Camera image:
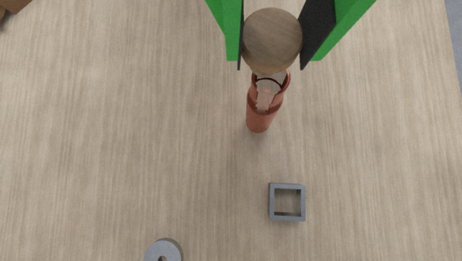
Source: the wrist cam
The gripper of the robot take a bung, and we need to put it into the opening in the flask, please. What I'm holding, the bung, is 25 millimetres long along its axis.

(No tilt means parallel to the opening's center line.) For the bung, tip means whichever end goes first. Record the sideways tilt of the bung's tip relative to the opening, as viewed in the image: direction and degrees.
Left, 3.1°

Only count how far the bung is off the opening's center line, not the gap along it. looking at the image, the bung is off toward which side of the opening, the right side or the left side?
the left side
